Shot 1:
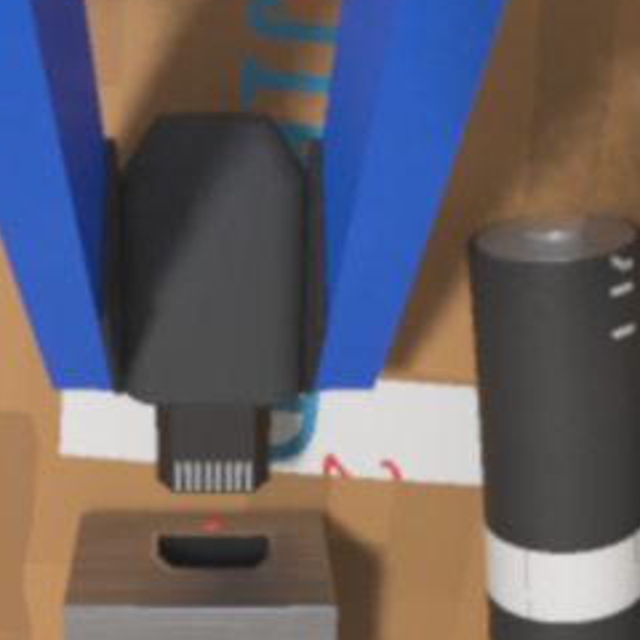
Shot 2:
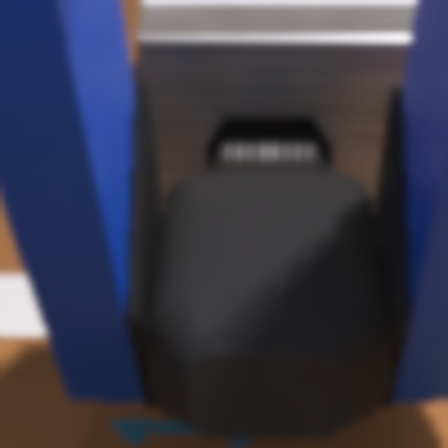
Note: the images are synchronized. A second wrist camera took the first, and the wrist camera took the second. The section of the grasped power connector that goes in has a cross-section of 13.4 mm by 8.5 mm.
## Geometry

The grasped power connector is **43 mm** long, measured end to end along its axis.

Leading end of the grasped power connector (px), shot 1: (213, 478)
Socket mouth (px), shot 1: (213, 552)
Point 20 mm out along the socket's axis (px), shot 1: (213, 401)
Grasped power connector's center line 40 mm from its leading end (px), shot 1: (213, 142)
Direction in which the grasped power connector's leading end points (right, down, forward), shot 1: [0.00, 0.95, 0.32]
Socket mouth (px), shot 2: (268, 154)
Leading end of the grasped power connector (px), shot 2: (268, 181)
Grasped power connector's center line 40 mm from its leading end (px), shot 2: (268, 381)
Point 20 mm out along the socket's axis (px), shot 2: (268, 234)
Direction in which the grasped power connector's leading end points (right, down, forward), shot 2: [0.00, -0.47, 0.88]
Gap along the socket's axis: 10.7 mm
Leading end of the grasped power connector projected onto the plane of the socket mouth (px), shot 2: (268, 141)
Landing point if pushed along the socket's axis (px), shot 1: (213, 558)
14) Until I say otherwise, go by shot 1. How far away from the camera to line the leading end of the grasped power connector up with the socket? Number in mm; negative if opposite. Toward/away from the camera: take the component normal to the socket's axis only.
1.5
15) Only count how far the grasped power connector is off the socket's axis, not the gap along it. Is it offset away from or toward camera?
Toward
